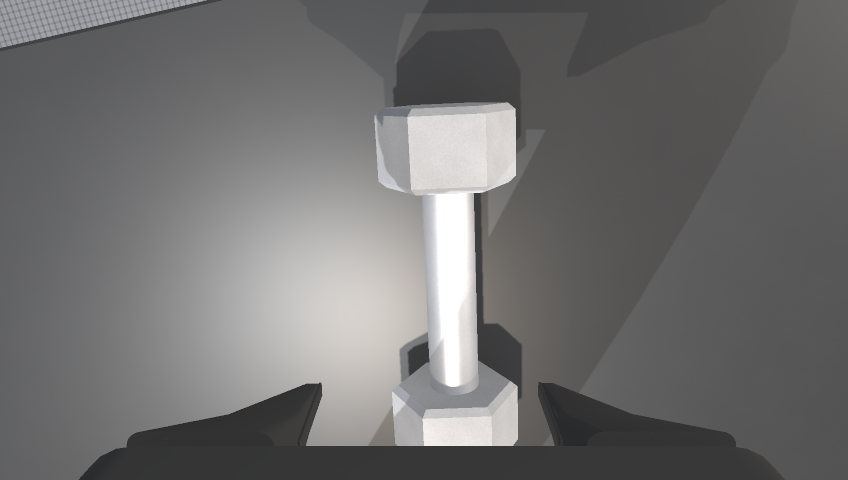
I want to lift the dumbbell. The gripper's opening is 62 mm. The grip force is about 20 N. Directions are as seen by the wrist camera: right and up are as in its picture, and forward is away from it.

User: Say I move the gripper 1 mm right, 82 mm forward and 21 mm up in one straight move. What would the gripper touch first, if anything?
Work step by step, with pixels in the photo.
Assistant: Path of the gripper's tip: (429, 388) to (429, 291)
Height above the table: 145 mm to 60 mm
Nothing is in the way.
Answer: Nothing
